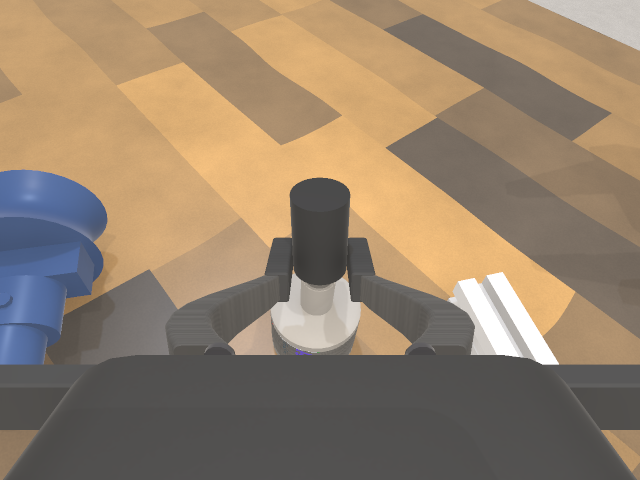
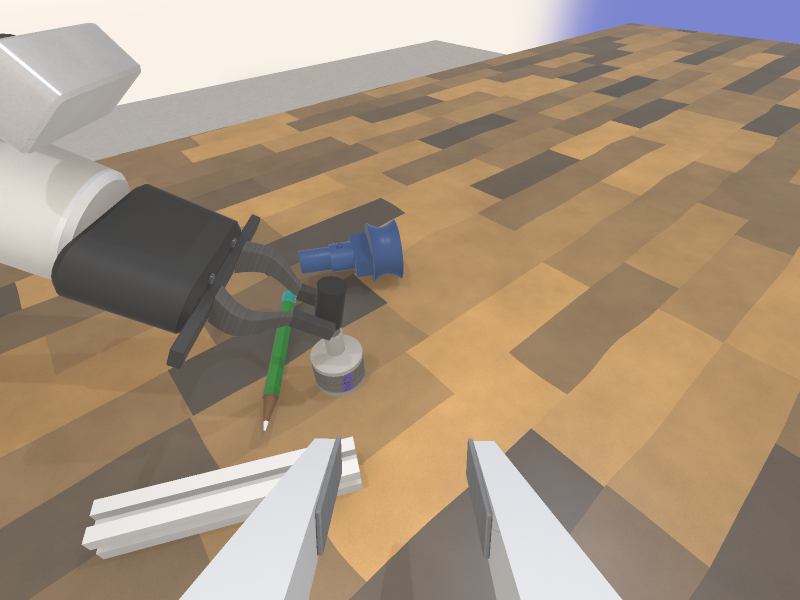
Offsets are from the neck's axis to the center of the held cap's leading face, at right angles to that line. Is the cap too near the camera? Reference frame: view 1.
Yes

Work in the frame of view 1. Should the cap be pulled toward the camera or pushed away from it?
pushed

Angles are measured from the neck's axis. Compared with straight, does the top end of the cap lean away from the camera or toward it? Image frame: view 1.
away

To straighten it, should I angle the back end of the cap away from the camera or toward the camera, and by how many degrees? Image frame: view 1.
Toward the camera, 12 degrees

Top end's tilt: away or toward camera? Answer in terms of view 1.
away

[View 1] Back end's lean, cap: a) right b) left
b

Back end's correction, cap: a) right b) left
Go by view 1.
a
